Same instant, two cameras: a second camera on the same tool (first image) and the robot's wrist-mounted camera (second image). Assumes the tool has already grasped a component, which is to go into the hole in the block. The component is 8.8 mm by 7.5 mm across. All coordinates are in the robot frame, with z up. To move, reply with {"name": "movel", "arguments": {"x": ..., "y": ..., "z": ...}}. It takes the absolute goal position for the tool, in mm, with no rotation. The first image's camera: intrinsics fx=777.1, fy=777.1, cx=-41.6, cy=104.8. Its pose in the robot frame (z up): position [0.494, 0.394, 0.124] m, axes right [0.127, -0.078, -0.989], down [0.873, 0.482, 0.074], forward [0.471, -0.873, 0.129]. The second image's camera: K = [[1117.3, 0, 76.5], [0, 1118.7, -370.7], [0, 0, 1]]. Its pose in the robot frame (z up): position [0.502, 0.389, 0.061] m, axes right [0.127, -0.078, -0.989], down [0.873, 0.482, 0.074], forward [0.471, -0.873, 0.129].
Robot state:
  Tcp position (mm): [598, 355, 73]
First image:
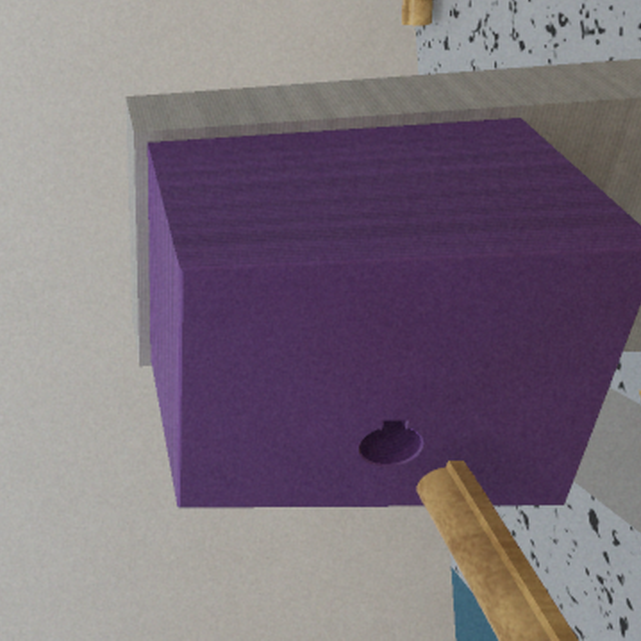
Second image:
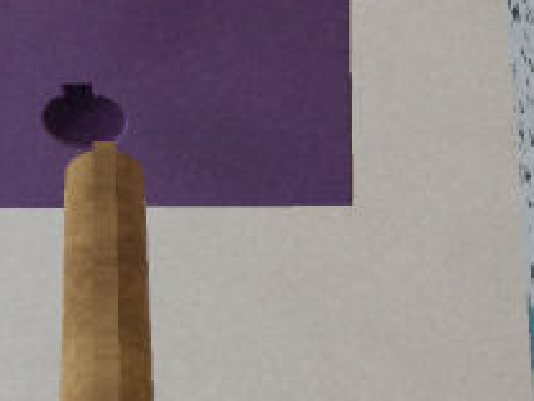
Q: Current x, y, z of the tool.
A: [598, 355, 73]
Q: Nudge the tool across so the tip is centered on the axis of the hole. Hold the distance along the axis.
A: {"name": "movel", "arguments": {"x": 602, "y": 355, "z": 76}}
